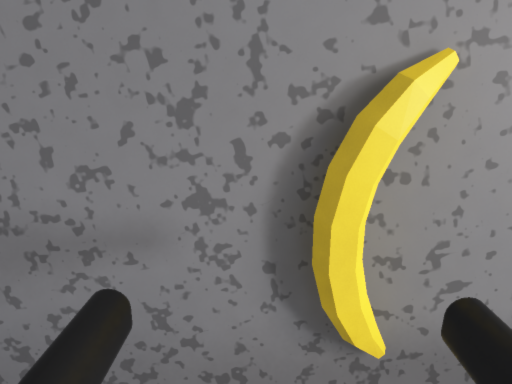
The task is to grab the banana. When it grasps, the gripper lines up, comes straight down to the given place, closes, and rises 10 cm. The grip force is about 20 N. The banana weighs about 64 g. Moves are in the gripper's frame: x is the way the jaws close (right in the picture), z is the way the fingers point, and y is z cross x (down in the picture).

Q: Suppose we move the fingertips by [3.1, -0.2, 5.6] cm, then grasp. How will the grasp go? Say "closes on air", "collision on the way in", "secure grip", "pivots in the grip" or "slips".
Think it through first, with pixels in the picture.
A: Open fingertips: [239, 240] and [446, 245]
Their height above the table: 3.0 cm
Way in: clear.
Between the pads: nothing. They close 0.6 cm short of it.
Answer: closes on air

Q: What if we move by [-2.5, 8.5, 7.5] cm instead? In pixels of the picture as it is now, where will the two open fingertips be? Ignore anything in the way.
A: [147, 358] and [310, 362]
